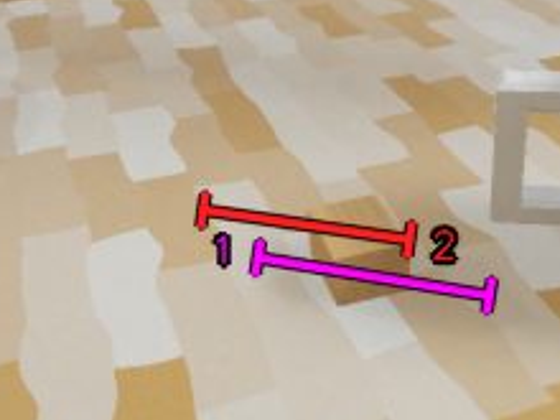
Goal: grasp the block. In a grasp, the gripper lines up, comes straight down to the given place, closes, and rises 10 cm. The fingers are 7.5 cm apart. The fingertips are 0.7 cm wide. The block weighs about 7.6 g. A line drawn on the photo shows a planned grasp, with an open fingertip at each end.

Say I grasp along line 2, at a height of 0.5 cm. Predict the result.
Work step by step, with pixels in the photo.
Open fingertips: (203, 210) and (409, 239)
Way in: clear.
The fingers overlap it by 1.3 cm from their tips.
They only catch its edge, so the first finger pushes it aside.
Answer: A finger catches its edge, and pushes it aside.
